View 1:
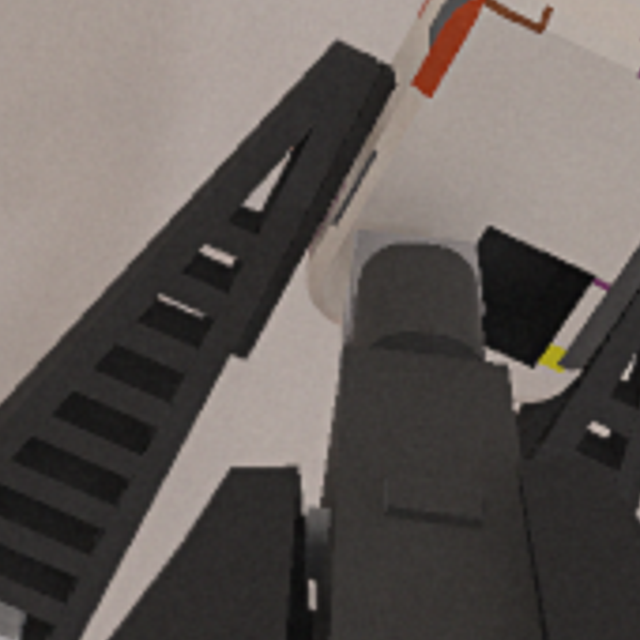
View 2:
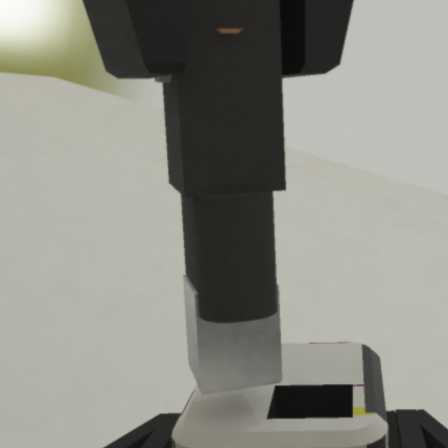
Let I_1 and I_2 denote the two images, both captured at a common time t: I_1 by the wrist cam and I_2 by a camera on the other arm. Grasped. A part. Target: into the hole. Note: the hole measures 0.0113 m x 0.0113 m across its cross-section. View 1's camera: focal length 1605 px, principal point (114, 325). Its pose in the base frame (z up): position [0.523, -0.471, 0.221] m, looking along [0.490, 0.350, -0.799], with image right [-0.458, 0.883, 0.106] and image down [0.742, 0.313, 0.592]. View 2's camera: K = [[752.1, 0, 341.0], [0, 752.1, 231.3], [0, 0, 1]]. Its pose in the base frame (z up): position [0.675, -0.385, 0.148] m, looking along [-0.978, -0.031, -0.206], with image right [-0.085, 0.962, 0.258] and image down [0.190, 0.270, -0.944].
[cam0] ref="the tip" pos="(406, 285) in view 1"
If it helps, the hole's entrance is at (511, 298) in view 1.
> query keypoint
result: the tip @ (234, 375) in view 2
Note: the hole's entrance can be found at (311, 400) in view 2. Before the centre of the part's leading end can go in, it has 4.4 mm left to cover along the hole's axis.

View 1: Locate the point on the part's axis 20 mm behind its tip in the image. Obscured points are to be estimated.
(409, 399)
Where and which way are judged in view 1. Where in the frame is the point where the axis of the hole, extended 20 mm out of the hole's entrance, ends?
(528, 410)
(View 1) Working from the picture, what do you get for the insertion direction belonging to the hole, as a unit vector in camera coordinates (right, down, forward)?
[0.14, -0.48, 0.86]
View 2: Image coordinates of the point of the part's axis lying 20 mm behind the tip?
(226, 230)
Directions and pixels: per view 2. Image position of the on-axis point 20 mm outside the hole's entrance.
(307, 259)
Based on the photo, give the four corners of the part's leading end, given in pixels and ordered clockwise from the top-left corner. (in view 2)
(190, 367), (262, 357), (280, 382), (202, 394)
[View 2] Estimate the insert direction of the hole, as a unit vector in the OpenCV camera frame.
[0.02, 0.98, 0.19]
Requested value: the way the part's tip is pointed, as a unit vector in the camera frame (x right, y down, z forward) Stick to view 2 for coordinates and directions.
[0.02, 0.98, 0.19]
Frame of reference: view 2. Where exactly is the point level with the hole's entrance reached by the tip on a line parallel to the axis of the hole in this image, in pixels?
(235, 405)
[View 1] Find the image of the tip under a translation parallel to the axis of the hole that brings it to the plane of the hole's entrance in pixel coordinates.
(406, 263)
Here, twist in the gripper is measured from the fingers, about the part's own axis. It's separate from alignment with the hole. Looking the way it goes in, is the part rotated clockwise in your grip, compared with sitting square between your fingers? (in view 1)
Yes
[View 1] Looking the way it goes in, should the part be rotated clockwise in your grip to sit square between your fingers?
No
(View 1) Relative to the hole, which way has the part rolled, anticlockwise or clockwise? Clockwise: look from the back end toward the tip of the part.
anticlockwise
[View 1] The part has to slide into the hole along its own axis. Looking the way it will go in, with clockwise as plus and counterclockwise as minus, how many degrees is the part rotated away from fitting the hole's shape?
-20°
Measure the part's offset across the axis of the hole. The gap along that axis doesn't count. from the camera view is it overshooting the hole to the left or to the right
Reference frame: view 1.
to the left
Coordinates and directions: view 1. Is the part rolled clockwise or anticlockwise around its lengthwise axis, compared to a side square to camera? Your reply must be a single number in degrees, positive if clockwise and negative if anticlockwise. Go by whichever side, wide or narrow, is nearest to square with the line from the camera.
10
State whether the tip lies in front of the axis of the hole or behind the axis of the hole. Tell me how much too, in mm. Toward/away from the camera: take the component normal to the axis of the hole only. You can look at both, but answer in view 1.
4.6 mm in front
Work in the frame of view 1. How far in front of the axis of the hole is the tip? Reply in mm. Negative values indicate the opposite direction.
4.6
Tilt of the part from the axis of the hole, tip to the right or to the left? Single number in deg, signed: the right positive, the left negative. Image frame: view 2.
0
